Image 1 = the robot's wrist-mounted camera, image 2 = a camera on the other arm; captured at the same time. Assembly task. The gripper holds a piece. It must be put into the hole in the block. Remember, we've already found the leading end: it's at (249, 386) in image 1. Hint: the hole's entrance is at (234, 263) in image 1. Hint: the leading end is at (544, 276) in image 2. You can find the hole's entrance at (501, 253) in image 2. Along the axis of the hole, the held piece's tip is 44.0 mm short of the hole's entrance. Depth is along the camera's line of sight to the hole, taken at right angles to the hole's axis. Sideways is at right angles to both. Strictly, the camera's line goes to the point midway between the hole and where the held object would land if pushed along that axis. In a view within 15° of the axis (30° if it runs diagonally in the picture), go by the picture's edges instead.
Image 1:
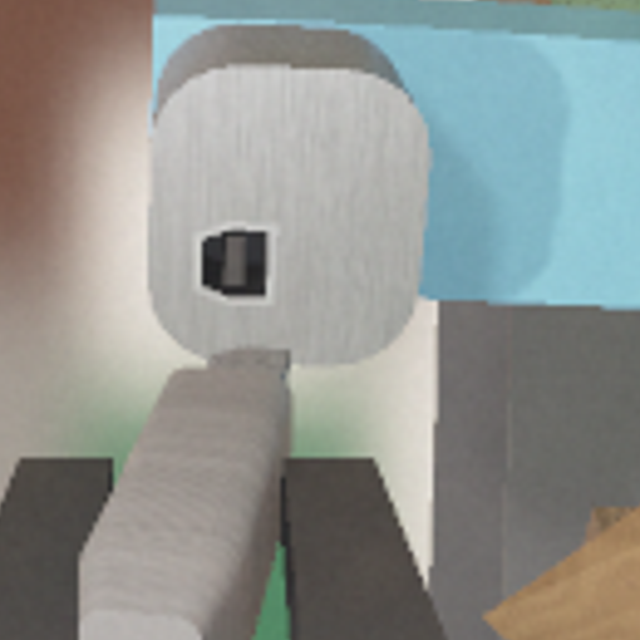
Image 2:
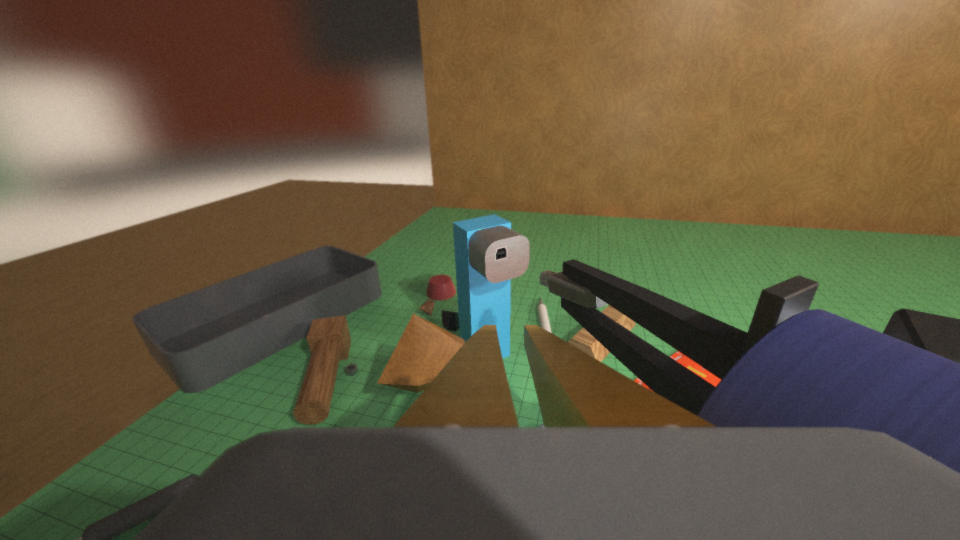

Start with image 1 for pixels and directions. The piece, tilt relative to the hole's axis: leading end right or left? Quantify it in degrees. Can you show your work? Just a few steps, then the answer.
Leading end at (249, 386)
30 mm back along its center line: (190, 548)
If it were straight, that would be at (262, 552)
The difference has a component of 71.8 px left
At about 13.44 px/mm, that's 71.8 / 13.44 = 5.3 mm
Its rear end leans asin(5.3 / 30) = 10° that way, so its leading end points right
Answer: 10 degrees right

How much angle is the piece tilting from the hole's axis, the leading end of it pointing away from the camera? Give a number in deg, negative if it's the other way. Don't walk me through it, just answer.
1

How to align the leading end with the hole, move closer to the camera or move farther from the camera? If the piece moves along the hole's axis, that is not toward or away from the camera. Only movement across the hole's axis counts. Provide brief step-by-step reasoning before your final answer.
Image 1: leading end at (249, 386), hole at (234, 263)
Image 2: leading end at (544, 276), hole at (501, 253)
Let g be the gap along the axis, d the offset away from image 1's camera, and s the offset to the right in image 1
s ≈ 0.6 mm
In image 1 it looks 11.3 mm out along the axis: 0.34 g + 0.94 d = 11.3
In image 2 it looks 29.7 mm out along the axis: 0.62 g - 0.54 d + 0.57 s = 29.7
Solving: g = 44.0 mm, d = -3.9 mm
Answer: Farther
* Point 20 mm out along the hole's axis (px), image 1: (239, 327)
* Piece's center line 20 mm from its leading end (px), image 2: (566, 284)
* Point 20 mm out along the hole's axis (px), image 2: (517, 263)
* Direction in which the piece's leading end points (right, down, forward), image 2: [-0.46, -0.21, 0.86]
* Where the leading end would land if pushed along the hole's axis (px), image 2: (506, 252)
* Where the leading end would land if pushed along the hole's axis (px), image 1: (237, 232)
